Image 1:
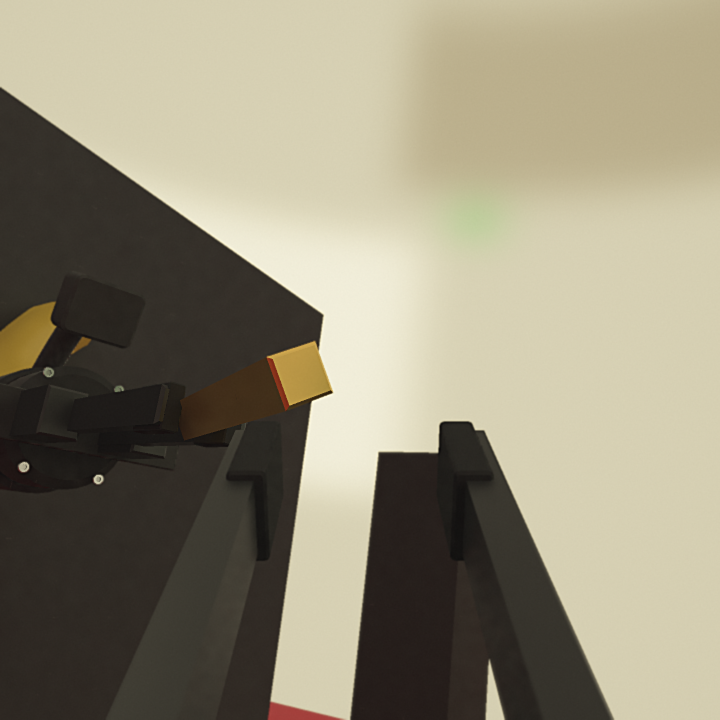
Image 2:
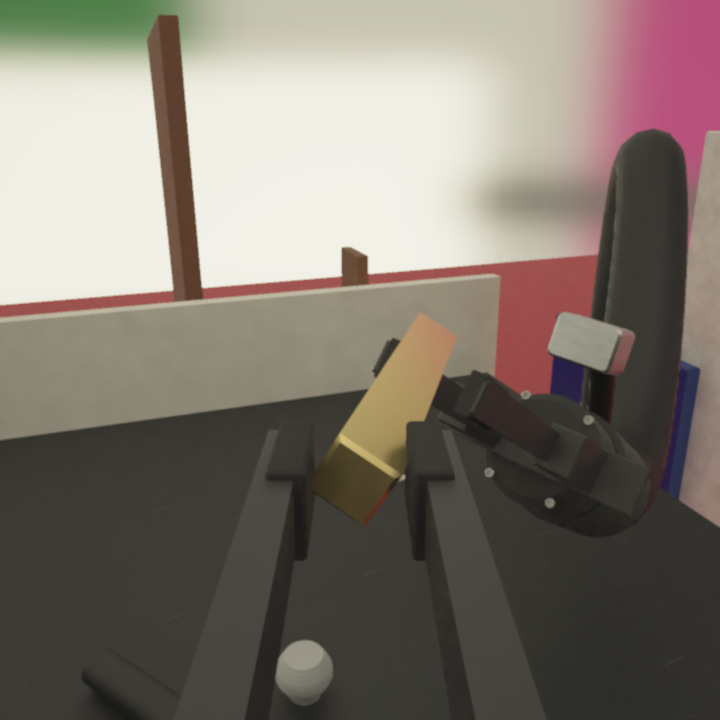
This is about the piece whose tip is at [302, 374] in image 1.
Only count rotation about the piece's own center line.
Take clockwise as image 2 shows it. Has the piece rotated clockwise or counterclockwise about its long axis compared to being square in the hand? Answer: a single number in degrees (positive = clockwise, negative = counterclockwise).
+31
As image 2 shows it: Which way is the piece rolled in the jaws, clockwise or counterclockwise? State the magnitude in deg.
Clockwise, 31°
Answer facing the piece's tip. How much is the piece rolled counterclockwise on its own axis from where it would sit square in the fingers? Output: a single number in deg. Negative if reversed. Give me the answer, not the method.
+31
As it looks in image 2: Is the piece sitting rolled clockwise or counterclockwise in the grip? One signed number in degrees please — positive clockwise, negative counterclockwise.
+31
